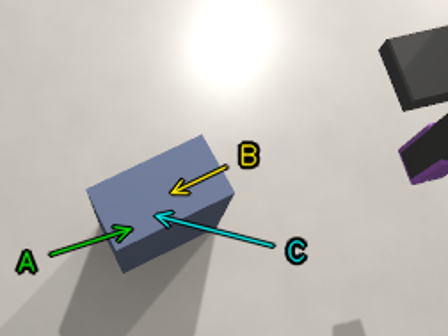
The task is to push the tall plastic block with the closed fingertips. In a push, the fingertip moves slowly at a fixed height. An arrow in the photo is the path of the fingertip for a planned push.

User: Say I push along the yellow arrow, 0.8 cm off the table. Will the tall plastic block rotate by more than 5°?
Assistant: Yes.
